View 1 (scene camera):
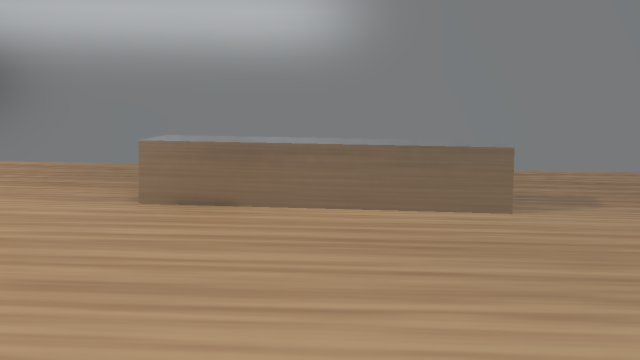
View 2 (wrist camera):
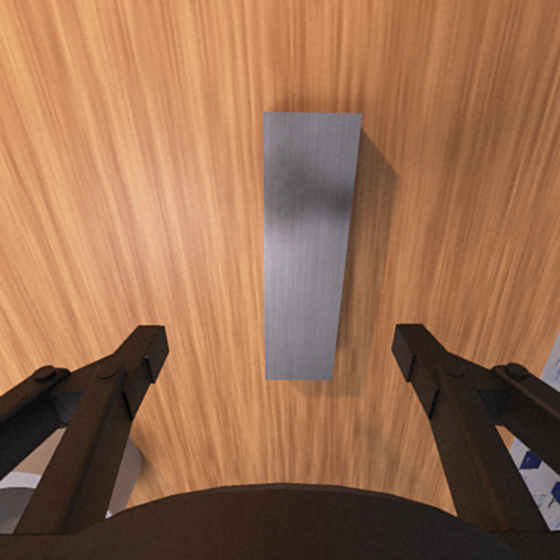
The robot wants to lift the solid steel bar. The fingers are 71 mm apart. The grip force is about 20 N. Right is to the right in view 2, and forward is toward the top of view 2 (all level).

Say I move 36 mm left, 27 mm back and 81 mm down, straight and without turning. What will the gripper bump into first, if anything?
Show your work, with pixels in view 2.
Path of the gripper's tip: (280, 337) to (217, 289)
Height above the table: 92 mm to 11 mm
After 78 mm, a finger hits the solid steel bar at (292, 285).
Answer: The solid steel bar

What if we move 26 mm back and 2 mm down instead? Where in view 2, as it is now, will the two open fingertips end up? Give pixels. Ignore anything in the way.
(180, 395) and (380, 394)

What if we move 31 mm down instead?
(190, 290) and (369, 289)

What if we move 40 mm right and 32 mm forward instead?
(297, 242) and (559, 240)

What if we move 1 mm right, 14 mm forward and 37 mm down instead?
(193, 252) and (372, 251)
